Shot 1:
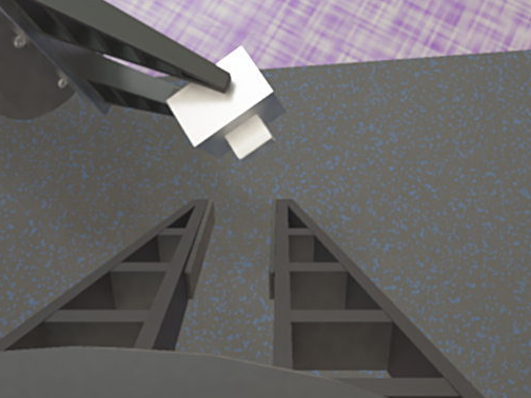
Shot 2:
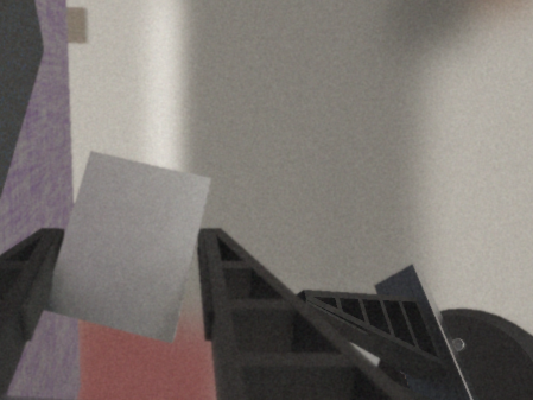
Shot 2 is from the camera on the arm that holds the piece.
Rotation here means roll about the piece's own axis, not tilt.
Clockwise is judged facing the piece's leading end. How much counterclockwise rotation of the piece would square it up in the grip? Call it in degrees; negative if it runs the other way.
-14

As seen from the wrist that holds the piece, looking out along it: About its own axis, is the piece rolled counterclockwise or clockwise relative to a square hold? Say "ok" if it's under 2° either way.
clockwise

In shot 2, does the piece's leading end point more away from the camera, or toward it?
away
